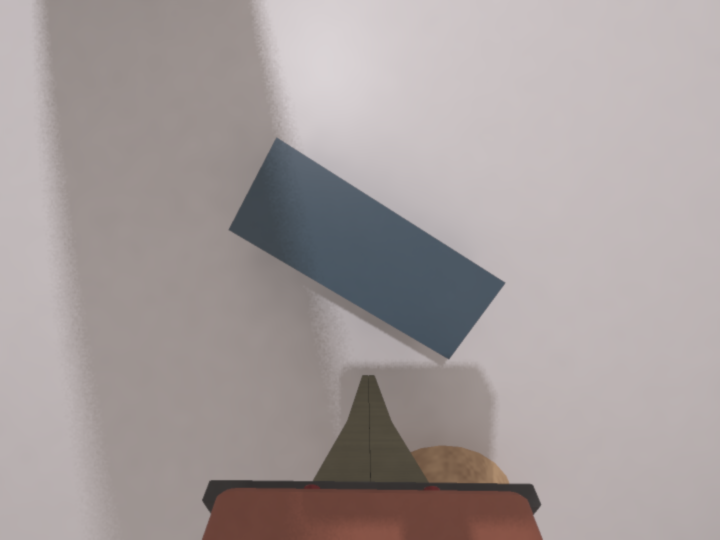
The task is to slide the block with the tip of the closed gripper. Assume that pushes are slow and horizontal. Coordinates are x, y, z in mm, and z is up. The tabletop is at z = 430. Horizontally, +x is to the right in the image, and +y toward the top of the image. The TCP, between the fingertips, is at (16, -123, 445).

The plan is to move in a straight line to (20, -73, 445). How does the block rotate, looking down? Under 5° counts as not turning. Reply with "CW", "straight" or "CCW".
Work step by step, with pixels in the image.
The push goes from (368, 378) to (378, 269).
In the image, it goes mostly up.
The center of mass is at (368, 251).
The push's line passes right of the center of mass.
Pushing up, right of the center of mass, turns it counterclockwise.
Answer: CCW
